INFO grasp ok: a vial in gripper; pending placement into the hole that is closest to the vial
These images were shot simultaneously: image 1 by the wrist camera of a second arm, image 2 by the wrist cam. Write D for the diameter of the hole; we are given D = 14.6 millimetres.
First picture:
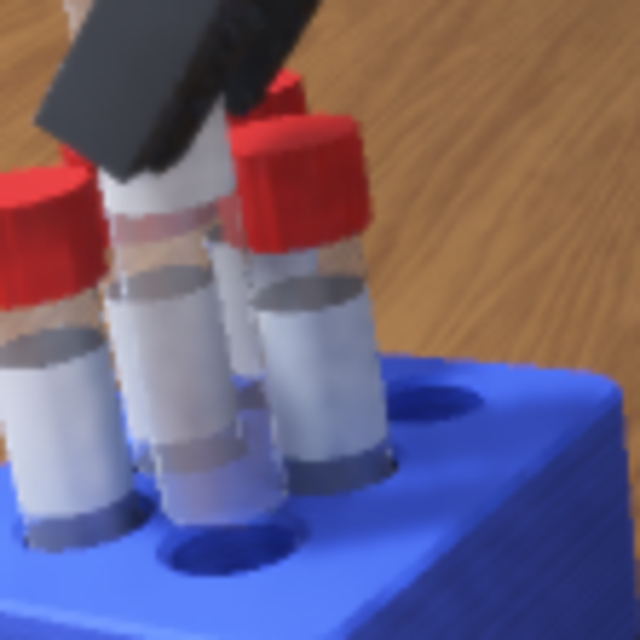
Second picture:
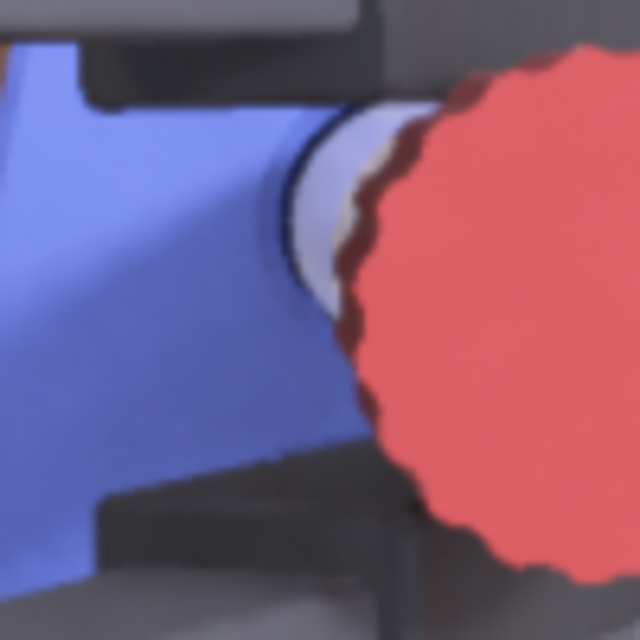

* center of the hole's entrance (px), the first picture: [232, 541]
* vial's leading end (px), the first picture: [226, 507]
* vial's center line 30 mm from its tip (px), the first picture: [179, 244]
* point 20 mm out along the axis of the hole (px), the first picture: [202, 371]
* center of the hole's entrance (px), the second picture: [408, 218]
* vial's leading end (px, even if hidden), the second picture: [415, 222]
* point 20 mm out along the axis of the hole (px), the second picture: [443, 233]
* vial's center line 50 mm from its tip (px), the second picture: [534, 274]
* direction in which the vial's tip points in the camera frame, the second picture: [-0.28, 0.01, 0.96]
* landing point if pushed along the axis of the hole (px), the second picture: [408, 219]
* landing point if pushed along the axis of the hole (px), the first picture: [232, 541]

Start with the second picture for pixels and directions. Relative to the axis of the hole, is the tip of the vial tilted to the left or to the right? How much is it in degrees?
0°

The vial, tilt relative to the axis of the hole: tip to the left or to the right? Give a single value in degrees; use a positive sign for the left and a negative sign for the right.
0
